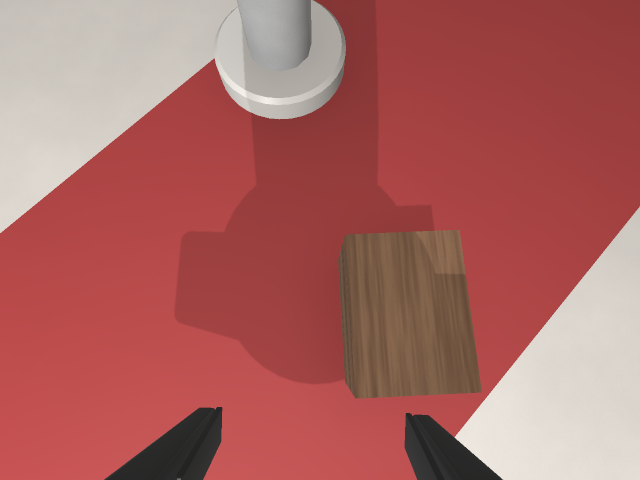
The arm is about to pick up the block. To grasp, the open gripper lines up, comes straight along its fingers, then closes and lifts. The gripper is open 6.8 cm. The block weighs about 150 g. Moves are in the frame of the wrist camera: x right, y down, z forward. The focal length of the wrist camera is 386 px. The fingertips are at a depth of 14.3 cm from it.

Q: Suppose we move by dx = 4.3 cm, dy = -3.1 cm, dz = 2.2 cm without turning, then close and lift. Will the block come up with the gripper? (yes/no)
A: no
